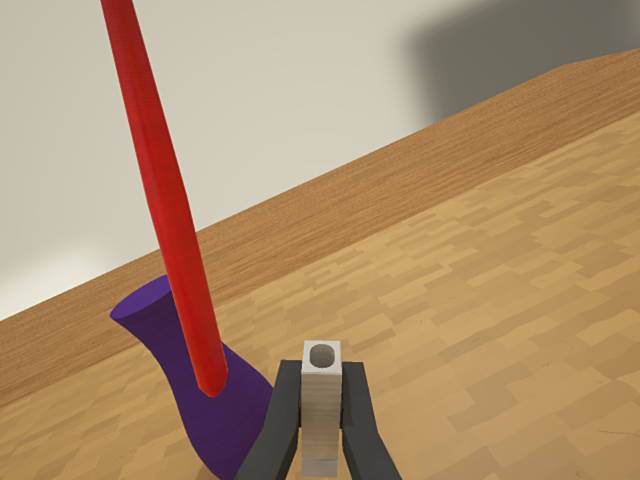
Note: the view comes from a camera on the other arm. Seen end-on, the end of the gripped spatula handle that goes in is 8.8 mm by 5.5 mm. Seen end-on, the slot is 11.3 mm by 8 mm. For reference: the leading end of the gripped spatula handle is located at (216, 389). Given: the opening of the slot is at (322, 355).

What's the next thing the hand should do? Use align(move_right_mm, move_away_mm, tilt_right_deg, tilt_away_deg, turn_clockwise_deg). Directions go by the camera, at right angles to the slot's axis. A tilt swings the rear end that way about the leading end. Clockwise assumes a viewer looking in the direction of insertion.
align(30.4, 12.5, 6, -1, -17)
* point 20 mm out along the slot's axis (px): (323, 300)
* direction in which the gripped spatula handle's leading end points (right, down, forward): [0.09, 0.93, 0.35]
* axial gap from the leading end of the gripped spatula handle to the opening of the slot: 2.9 mm
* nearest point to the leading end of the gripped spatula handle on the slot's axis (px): (322, 347)
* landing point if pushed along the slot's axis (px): (217, 397)
